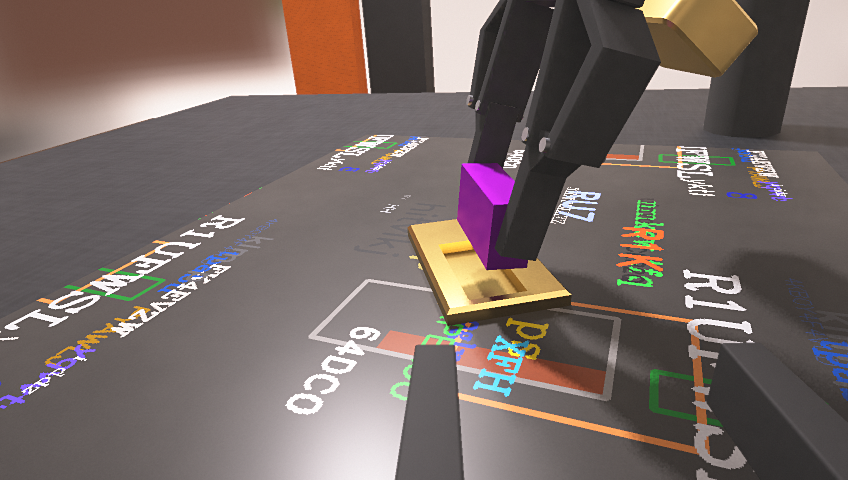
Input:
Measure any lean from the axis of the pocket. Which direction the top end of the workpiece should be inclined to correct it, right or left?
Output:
It should be inclined to the left.
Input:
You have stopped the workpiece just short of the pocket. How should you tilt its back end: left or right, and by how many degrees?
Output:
Left, 6°
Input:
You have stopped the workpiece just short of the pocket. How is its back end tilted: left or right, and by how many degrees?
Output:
Right, 6°
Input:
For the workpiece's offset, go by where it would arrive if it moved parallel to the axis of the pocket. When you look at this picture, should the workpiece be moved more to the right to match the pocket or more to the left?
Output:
left
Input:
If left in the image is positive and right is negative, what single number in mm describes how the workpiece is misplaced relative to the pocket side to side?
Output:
-4.6 mm
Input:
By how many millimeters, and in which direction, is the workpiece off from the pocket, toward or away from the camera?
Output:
4.9 mm toward the camera
